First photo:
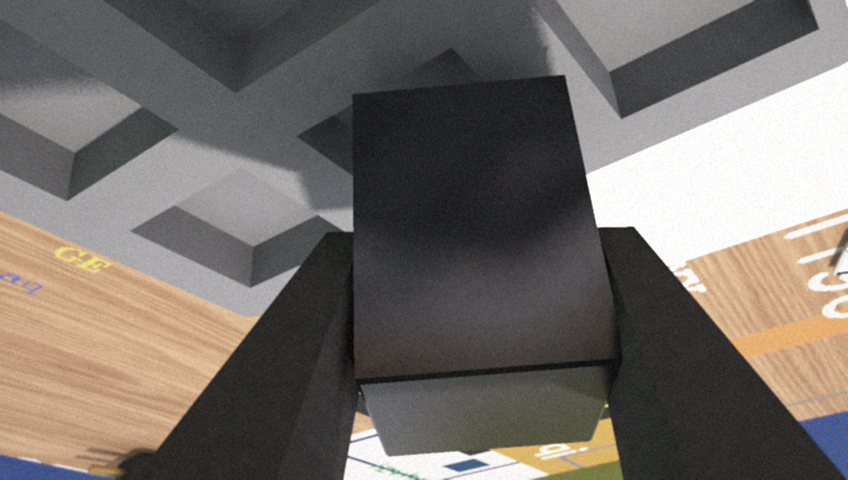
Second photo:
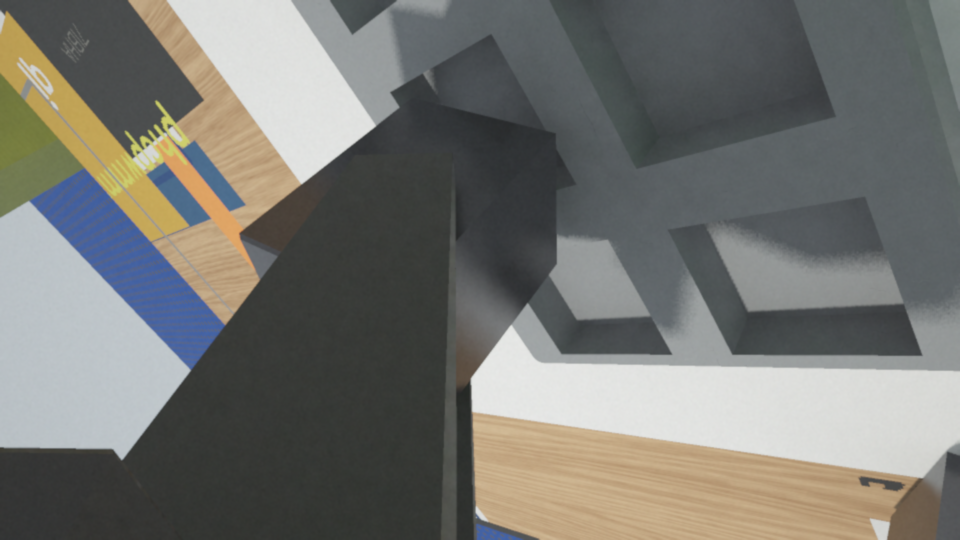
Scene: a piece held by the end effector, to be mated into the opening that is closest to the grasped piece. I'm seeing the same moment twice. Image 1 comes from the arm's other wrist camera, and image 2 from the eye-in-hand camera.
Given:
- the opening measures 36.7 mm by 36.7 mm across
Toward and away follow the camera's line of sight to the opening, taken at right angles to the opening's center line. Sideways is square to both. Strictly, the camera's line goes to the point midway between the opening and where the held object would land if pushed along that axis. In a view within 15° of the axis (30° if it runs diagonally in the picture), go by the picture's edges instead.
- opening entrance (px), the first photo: [427, 143]
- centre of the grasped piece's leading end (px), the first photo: [460, 148]
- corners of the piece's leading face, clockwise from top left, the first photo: [356, 93], [560, 74], [546, 193], [380, 207]
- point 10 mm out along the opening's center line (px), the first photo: [430, 184]
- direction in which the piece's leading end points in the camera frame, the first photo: [-0.06, -0.85, 0.53]
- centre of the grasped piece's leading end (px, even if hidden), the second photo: [488, 181]
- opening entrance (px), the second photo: [478, 136]
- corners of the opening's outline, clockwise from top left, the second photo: [389, 92], [491, 33], [576, 184], [468, 213]
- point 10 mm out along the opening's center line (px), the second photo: [454, 158]
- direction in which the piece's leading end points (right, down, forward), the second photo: [0.54, -0.63, 0.56]
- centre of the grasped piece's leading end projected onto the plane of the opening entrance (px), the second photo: [504, 165]
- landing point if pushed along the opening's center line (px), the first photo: [457, 119]
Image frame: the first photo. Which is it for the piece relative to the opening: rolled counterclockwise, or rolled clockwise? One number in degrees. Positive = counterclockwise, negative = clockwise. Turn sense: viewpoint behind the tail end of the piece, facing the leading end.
-31.8
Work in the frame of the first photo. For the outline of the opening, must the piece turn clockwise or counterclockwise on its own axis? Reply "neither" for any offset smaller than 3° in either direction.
counterclockwise
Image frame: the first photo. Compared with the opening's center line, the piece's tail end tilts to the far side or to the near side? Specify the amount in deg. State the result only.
0.0°
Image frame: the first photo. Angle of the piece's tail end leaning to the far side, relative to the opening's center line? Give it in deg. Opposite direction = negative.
0.0
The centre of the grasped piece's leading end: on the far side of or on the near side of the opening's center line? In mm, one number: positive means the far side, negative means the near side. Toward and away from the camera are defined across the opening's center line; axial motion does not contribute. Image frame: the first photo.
-6.4
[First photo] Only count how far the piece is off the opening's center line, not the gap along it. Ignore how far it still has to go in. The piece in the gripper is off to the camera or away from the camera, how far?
To the camera, 6.4 mm.
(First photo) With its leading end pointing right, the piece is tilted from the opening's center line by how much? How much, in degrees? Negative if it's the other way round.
0.0
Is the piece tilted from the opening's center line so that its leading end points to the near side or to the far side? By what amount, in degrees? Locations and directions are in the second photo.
0.0°
